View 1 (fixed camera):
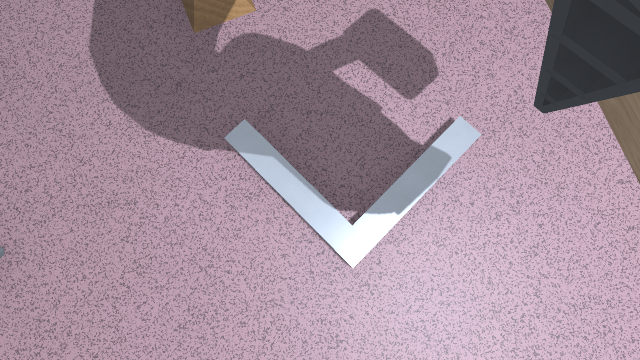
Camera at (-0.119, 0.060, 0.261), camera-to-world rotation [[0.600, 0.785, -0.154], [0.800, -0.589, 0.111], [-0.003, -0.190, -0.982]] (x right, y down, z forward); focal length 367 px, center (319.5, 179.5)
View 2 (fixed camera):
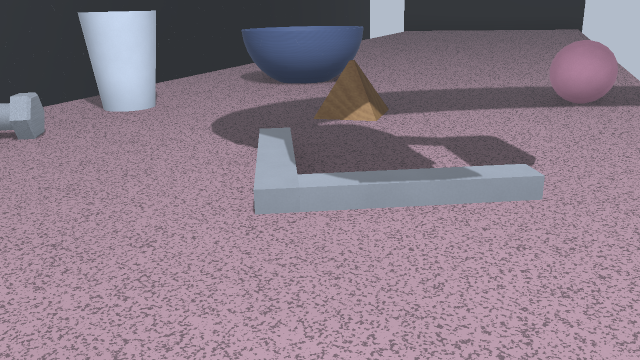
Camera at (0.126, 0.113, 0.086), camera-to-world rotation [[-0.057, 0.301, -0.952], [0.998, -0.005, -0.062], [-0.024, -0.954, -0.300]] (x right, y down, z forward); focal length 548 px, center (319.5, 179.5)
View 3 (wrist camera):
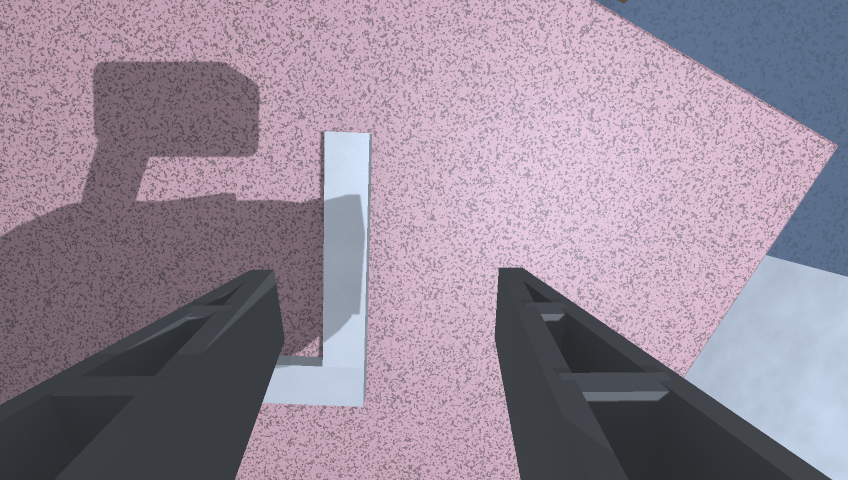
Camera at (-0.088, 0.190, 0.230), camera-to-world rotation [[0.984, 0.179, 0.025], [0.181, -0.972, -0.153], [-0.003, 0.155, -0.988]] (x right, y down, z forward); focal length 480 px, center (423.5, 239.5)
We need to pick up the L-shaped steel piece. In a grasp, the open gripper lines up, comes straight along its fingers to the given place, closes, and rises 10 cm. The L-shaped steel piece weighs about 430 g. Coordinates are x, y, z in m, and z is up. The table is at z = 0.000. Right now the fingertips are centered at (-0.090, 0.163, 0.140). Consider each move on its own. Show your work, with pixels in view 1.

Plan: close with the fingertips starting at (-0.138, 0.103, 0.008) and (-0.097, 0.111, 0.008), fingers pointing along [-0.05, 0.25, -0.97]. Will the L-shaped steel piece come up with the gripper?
Open fingertips: (354, 190) and (400, 231)
Their height above the table: 0.008 m
Way in: clear.
The fingers overlap it by 0.006 m from their tips.
Width at the pads: 0.020 m
Once gripped, the pads press on it head-on.
Weight: about 430 g
Center of mass: (352, 186)
The pads can hold that.
Answer: Yes

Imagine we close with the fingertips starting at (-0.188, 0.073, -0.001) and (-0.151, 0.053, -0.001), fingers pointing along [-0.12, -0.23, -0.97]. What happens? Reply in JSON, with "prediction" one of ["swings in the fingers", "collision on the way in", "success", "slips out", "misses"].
Open fingertips: (278, 163) and (287, 219)
Their height above the table: -0.001 m
Way in: a finger hits the L-shaped steel piece at (301, 216).
Answer: {"prediction": "collision on the way in"}

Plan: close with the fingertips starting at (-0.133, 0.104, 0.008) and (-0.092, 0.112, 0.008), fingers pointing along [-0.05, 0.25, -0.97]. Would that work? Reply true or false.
Open fingertips: (358, 195) and (405, 236)
Their height above the table: 0.008 m
Way in: clear.
The fingers overlap it by 0.005 m from their tips.
Width at the pads: 0.020 m
Once gripped, the pads press on it head-on.
Weight: about 430 g
Center of mass: (352, 186)
The pads can hold that.
Answer: true

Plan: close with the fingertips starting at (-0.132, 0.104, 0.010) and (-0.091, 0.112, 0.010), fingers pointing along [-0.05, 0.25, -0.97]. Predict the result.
Open fingertips: (360, 196) and (406, 237)
Their height above the table: 0.010 m
Way in: clear.
The fingers overlap it by 0.004 m from their tips.
Width at the pads: 0.020 m
Once gripped, the pads press on it about 5° from head-on.
Weight: about 430 g
Center of mass: (352, 186)
The pads can hold that.
Answer: It's held firmly, and lifts cleanly.

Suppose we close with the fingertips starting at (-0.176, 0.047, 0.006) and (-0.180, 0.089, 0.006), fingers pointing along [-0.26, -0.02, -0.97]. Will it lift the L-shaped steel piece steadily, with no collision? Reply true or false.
Open fingertips: (256, 195) and (301, 156)
Their height above the table: 0.006 m
Way in: clear.
The fingers overlap it by 0.008 m from their tips.
Width at the pads: 0.020 m
Once gripped, the pads press on it head-on.
Weight: about 430 g
Center of mass: (352, 186)
The pads can hold that.
Answer: true

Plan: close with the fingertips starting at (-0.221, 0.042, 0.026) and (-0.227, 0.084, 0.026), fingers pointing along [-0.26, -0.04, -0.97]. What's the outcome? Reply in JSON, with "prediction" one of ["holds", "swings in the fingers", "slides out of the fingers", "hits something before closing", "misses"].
Open fingertips: (207, 141) and (253, 99)
Their height above the table: 0.026 m
Way in: clear.
Between the pads: nothing. They close 0.013 m short of it.
Answer: {"prediction": "misses"}
